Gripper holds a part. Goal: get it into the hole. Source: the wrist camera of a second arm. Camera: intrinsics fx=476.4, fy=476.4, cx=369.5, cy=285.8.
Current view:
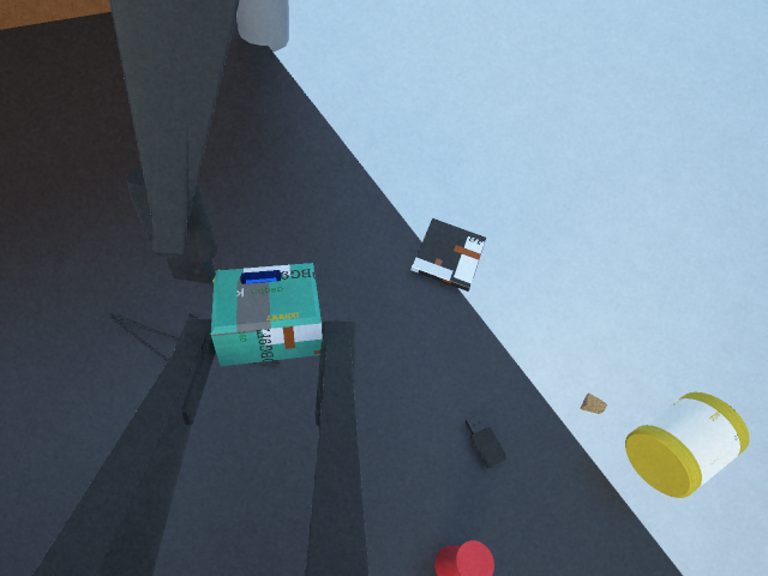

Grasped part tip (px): x=195, y=276
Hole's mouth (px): x=260, y=276
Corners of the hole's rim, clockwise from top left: x=241, y=272, x=280, y=269, x=281, y=280, x=240, y=284
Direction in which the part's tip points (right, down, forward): [-0.06, 0.63, 0.77]
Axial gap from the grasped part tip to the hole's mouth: 0.37 cm
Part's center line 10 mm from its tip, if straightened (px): x=188, y=252
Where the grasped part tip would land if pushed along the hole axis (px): x=197, y=284
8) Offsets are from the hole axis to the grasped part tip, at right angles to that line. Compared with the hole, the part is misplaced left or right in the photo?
Left
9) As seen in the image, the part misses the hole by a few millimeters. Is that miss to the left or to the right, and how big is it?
To the left, 19.6 mm
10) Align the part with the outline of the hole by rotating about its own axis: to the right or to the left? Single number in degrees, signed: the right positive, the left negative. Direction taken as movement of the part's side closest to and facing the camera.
19
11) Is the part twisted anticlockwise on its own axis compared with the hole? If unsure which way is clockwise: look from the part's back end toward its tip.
No
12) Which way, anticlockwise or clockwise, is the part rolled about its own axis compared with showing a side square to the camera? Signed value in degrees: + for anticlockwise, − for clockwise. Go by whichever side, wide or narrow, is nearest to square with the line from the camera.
-35
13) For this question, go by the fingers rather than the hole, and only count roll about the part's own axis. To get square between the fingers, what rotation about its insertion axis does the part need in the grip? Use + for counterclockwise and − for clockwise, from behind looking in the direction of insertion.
26°
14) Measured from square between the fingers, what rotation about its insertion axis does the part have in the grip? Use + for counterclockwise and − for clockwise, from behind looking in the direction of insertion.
-26°
